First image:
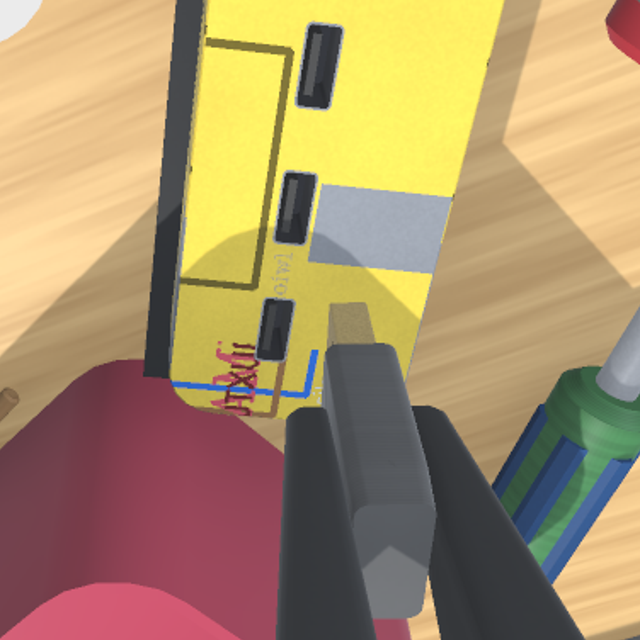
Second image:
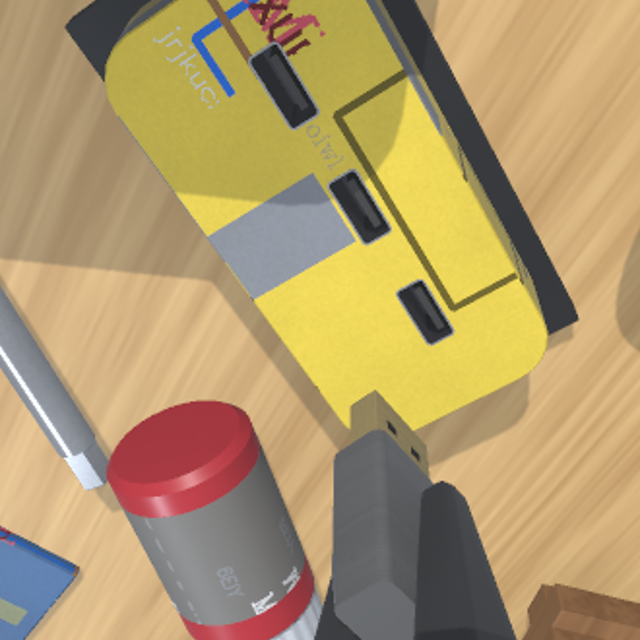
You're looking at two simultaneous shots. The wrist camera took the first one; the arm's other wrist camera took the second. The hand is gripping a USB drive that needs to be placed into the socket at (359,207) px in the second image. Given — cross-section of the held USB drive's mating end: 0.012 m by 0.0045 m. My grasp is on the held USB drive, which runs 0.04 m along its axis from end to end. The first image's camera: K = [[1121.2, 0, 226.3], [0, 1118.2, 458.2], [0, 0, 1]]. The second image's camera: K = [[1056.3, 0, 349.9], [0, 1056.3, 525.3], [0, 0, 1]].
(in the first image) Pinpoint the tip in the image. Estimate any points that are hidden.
(344, 344)

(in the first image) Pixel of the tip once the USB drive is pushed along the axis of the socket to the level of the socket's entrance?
(307, 162)

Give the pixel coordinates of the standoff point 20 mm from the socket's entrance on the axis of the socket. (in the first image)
(304, 264)

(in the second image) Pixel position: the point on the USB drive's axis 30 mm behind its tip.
(396, 571)

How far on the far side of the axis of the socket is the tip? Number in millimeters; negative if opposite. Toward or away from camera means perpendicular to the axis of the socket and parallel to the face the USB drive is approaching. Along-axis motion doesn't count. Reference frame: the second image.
7.7

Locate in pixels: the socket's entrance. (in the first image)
(295, 208)

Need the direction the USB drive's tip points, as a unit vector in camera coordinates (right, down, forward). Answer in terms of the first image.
[-0.02, -0.61, 0.80]

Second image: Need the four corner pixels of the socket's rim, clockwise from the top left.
(327, 185), (353, 169), (391, 230), (365, 244)

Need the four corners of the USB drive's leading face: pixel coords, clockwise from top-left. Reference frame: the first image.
(329, 301), (366, 301), (359, 384), (324, 384)

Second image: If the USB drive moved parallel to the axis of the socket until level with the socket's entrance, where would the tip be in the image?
(379, 248)

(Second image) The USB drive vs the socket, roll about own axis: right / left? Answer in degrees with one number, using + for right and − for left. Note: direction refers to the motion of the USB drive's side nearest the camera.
-7

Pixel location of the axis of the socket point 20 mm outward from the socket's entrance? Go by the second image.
(360, 257)

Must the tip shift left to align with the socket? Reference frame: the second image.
Yes

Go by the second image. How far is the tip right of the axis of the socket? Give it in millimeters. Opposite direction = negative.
3.3

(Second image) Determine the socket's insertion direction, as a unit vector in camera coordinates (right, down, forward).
[0.00, -0.63, 0.77]

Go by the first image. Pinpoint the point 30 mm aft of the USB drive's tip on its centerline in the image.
(376, 497)

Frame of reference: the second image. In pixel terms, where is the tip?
(388, 426)

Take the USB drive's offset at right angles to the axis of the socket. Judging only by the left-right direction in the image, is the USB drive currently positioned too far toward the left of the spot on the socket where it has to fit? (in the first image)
No

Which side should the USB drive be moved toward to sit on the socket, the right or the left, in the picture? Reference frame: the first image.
left

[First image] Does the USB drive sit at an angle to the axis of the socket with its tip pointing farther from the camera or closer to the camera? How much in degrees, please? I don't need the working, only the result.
0 degrees
